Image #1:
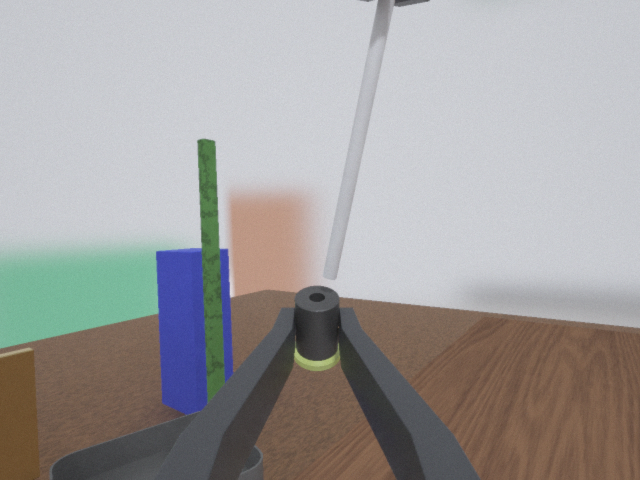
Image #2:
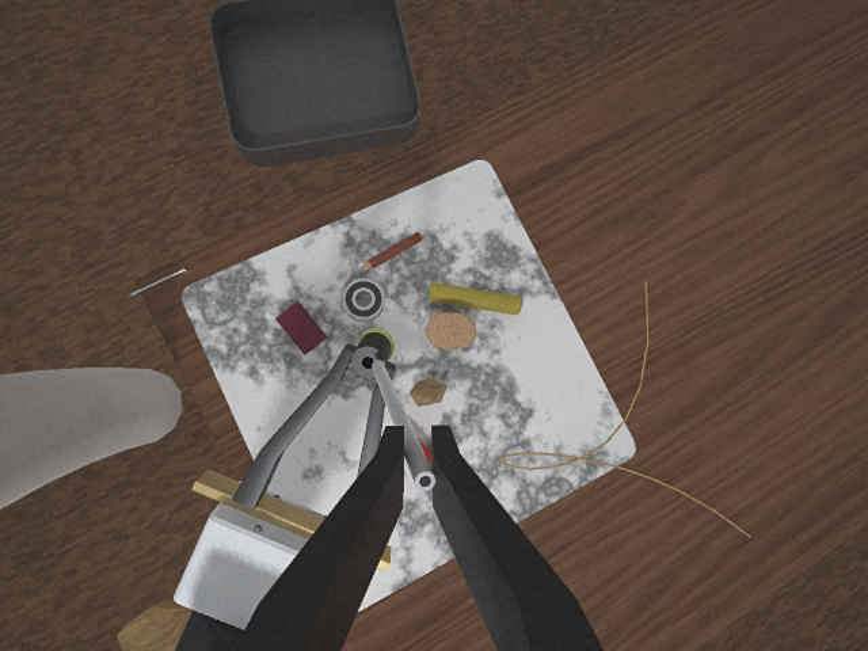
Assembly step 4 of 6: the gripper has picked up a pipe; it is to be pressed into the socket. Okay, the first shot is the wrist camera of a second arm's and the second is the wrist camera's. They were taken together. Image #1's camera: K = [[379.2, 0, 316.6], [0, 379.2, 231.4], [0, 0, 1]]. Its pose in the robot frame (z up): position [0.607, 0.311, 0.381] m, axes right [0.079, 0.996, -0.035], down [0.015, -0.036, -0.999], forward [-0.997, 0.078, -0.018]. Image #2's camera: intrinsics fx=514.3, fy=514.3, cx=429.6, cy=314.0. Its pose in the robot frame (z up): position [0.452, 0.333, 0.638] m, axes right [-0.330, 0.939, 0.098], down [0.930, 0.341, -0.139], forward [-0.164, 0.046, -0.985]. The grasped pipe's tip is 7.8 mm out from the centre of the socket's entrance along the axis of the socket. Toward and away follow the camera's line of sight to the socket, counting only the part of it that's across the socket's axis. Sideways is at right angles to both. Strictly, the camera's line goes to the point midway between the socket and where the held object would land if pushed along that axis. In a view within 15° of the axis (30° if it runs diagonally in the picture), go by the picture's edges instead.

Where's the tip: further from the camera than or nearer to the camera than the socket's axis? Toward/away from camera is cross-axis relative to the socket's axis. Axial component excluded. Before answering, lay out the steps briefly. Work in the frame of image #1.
Image #1: tip at (329, 277), socket at (317, 297)
Image #2: tip at (377, 365), socket at (368, 362)
Let g be the gap along the axis, d the offset away from image #1's camera, and s the offset to the right in image #1
s ≈ 5.4 mm
In image #1 it looks 8.8 mm out along the axis: 0.82 g + 0.57 d - 0.01 s = 8.8
In image #2 it looks -0.9 mm out along the axis: 0.37 g - 0.93 d + 0.01 s = -0.9
Solving: g = 7.9 mm, d = 4.2 mm
=> further

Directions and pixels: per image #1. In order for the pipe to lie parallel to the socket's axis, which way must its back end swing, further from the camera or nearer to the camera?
nearer

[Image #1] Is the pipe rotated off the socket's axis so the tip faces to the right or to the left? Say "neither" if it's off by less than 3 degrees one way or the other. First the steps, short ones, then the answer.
Tip at (329, 277)
50 mm back along its center line: (352, 163)
If it were straight, that would be at (331, 165)
The difference has a component of 22.6 px to the right
At about 2.53 px/mm, that's 22.6 / 2.53 = 8.9 mm
Its back end leans asin(8.9 / 50) = 10° that way, so its tip points to the left
=> left
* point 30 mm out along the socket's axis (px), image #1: (317, 235)
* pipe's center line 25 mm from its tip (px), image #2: (383, 378)
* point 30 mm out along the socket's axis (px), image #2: (358, 383)
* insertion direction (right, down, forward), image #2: [0.04, -0.25, 0.97]
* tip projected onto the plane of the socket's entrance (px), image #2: (379, 360)
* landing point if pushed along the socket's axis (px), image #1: (329, 292)
